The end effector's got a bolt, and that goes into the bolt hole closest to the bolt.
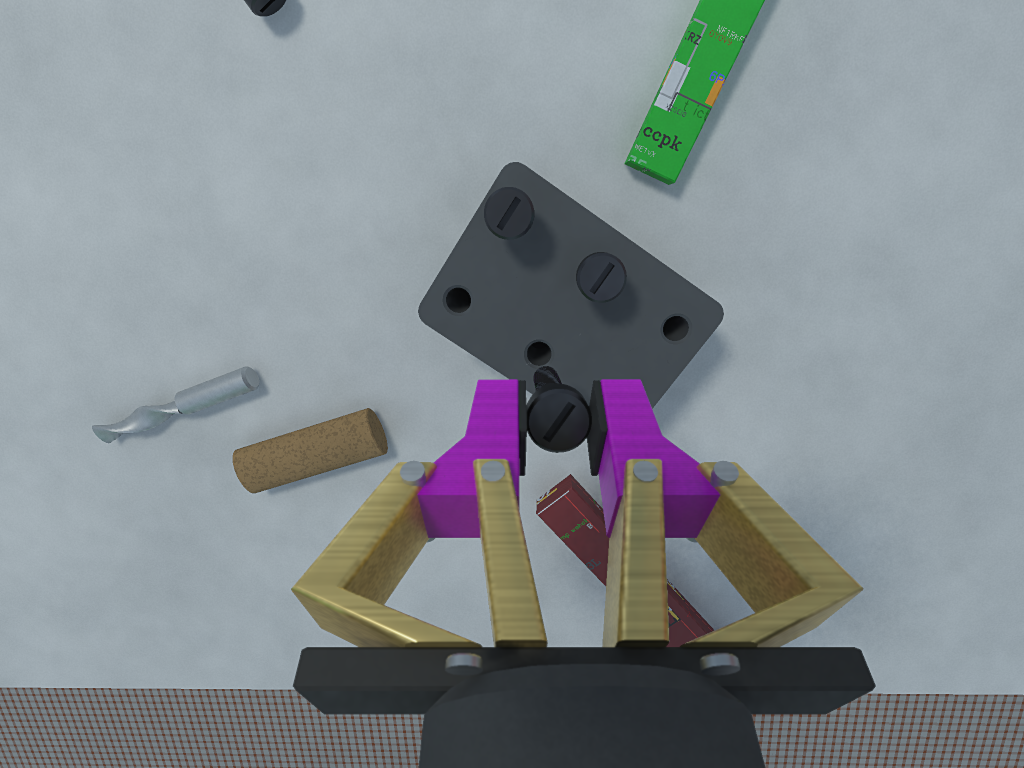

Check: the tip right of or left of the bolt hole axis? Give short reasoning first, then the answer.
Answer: Tip at [545, 377], bolt hole at [539, 354]
Gap along the axis ≈ 24.1 mm
Pushed straight in, it lands at [545, 359]
Its miss has a component of 6.4 px right
Scale that way ≈ 2.81 px/mm
Offset = 6.4 / 2.81 = 2.3 mm
Answer: right
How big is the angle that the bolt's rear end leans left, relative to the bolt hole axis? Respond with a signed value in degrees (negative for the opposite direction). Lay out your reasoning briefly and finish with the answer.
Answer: Tip at [545, 377]
30 mm back along its center line: [553, 401]
If it were straight, that would be at [546, 408]
The difference has a component of 6.2 px right
At about 3.85 px/mm, that's 6.2 / 3.85 = 1.6 mm
Its rear end leans asin(1.6 / 30) = 3° that way, so its tip points left
Answer: -3
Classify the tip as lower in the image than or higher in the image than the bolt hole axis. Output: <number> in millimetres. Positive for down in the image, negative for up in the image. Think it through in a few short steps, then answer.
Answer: Tip at [545, 377], bolt hole at [539, 354]
Gap along the axis ≈ 24.1 mm
Pushed straight in, it lands at [545, 359]
Its miss has a component of 5.0 px down in the image
Scale that way ≈ 2.73 px/mm
Offset = 5.0 / 2.73 = 1.8 mm
Answer: 1.8
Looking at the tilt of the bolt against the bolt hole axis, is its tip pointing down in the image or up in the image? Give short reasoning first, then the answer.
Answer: Tip at [545, 377]
30 mm back along its center line: [553, 401]
If it were straight, that would be at [546, 408]
The difference has a component of 7.0 px up in the image
At about 3.65 px/mm, that's 7.0 / 3.65 = 1.9 mm
Its rear end leans asin(1.9 / 30) = 4° that way, so its tip points down in the image
Answer: down
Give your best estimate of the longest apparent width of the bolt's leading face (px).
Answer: 24 px
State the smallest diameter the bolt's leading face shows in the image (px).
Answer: 24 px
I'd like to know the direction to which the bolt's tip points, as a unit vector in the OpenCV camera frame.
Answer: [0.00, -0.22, 0.98]
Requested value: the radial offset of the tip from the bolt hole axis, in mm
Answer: 2.9 mm
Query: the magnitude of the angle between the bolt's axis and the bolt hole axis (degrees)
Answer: 5 deg
